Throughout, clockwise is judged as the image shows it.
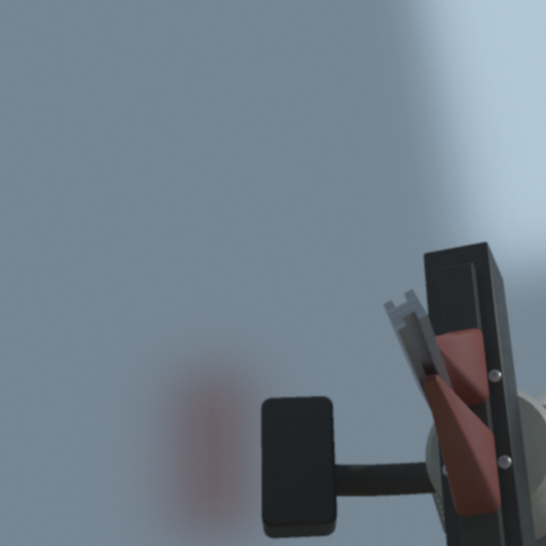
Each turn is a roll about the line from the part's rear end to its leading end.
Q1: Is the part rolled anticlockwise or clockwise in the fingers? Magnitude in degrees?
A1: anticlockwise, 23.2 degrees
